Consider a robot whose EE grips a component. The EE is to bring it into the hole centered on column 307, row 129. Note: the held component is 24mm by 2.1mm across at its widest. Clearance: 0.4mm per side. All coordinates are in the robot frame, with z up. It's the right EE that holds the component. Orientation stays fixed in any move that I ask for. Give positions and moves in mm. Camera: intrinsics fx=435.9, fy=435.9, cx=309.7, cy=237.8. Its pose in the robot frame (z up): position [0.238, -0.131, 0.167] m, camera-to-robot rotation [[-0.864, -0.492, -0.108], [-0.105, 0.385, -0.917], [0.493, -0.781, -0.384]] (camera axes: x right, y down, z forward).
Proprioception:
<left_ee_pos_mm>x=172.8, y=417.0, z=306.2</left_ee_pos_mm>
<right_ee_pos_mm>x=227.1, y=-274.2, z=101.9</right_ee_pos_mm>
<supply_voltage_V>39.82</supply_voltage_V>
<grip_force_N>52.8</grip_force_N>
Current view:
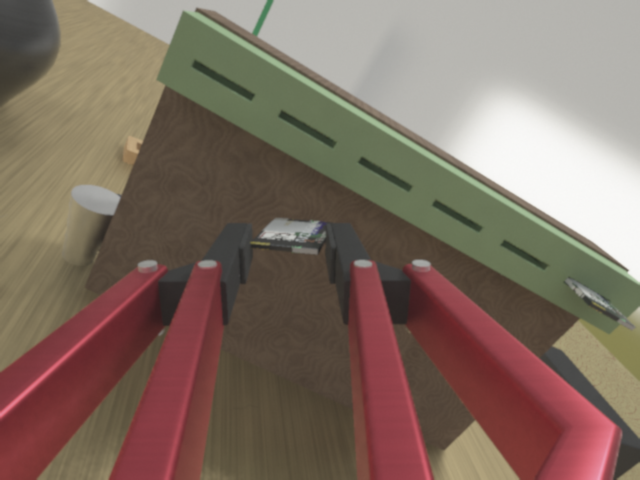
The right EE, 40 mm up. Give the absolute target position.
x=227.1, y=-274.2, z=141.9
